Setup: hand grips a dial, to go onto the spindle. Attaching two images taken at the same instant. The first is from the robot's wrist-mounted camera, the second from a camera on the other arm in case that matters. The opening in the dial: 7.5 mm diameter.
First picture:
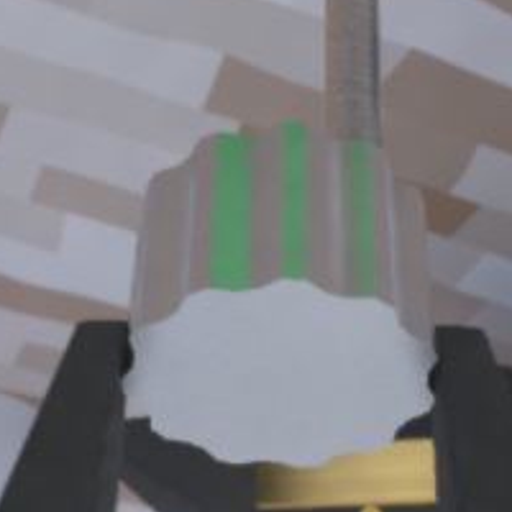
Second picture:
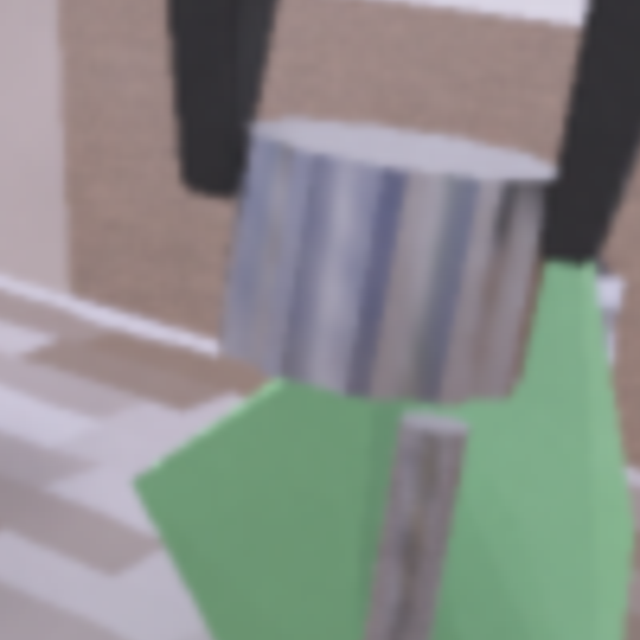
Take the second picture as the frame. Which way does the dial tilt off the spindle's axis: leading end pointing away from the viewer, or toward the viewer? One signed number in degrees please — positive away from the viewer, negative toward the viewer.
1

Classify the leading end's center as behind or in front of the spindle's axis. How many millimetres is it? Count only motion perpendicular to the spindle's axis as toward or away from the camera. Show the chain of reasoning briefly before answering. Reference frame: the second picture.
The second picture: leading end at [367, 359], spindle at [435, 422]
The first picture: leading end at [281, 229], spindle at [354, 203]
Let g be the gap along the axis, d the offset away from the second picture's camera, and s the offset to the right in the second picture
s ≈ -7.9 mm
In the second picture it looks 5.3 mm out along the axis: 0.97 g + 0.24 d + 0.01 s = 5.3
In the first picture it looks 2.8 mm out along the axis: 0.71 g - 0.7 d - 0.11 s = 2.8
Solving: g = 5.0 mm, d = 2.3 mm
Final answer: Behind, 2.3 mm

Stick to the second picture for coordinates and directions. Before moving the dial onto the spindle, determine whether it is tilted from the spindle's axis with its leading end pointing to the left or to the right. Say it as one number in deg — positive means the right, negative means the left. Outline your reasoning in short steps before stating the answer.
Leading end at [367, 359]
20 mm back along its center line: [402, 159]
If it were straight, that would be at [398, 158]
The difference has a component of 3.6 px to the right
At about 10.2 px/mm, that's 3.6 / 10.2 = 0.4 mm
Its back end leans asin(0.4 / 20) = 1° that way, so its leading end points to the left
Final answer: -1
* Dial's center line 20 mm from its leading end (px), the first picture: [279, 374]
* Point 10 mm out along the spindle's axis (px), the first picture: [355, 268]
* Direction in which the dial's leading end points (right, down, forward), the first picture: [0.03, -0.77, 0.64]
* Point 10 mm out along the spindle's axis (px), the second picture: [452, 325]
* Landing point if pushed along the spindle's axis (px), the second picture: [359, 406]
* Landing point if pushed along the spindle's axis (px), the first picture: [282, 198]

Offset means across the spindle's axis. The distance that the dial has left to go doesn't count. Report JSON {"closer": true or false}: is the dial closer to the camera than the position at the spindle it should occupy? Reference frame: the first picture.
{"closer": true}

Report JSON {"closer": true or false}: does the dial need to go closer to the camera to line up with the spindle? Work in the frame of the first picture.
{"closer": false}
